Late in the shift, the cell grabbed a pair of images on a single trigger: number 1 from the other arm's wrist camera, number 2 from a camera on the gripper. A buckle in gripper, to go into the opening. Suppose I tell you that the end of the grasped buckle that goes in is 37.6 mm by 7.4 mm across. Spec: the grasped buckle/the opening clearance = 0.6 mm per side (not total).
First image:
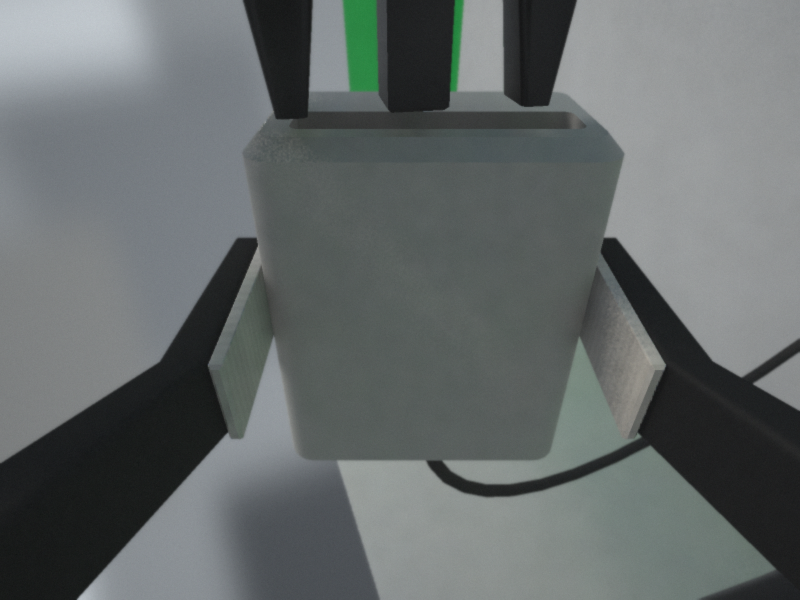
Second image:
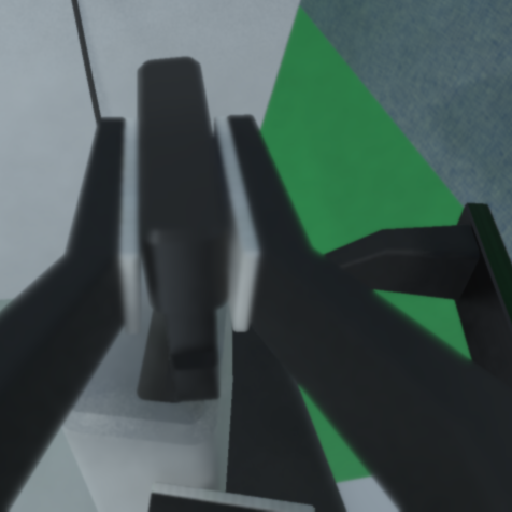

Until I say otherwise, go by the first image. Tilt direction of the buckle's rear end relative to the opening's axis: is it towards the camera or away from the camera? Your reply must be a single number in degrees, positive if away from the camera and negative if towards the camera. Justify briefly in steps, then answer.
If it were straight, the buckle would be seen about 76° from end-on
It's seen about 76° from end-on
Its rear end leans 76 - 76 = 0°
Final answer: 0

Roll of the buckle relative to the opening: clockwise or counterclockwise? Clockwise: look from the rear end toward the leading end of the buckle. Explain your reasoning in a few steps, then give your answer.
Across its leading end, its midline runs from (275, 111) to (539, 98)
Matched to the opening, that would run from (278, 104) to (547, 104)
So it's rolled about 11° counterclockwise
Final answer: counterclockwise

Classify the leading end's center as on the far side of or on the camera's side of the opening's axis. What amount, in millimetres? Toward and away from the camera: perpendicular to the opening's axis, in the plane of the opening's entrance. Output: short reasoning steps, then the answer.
The first image: leading end at (412, 104), opening at (436, 119)
The second image: leading end at (190, 315), opening at (174, 309)
Let g be the gap along the axis, d the offset away from the first image's camera, and s the offset to the right in the first image
s ≈ -3.2 mm
In the first image it looks 1.7 mm out along the axis: 0.96 g + 0.26 d + 0.01 s = 1.7
In the second image it looks 2.8 mm across the axis (right is positive): -0.96 d + 0.28 s = 2.8
Solving: g = 2.8 mm, d = -3.8 mm
Final answer: 3.8 mm to the camera's side
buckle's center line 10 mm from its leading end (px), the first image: (413, 14)
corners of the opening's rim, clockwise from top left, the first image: (297, 111), (571, 111), (590, 129), (286, 129)
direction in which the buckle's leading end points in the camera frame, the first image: [0.00, 0.82, 0.57]
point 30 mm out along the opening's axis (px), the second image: (161, 195)
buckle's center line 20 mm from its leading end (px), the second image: (184, 242)
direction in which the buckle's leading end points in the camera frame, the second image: [0.10, 0.75, 0.65]
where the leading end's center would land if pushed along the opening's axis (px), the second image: (191, 324)
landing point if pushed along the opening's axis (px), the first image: (412, 127)
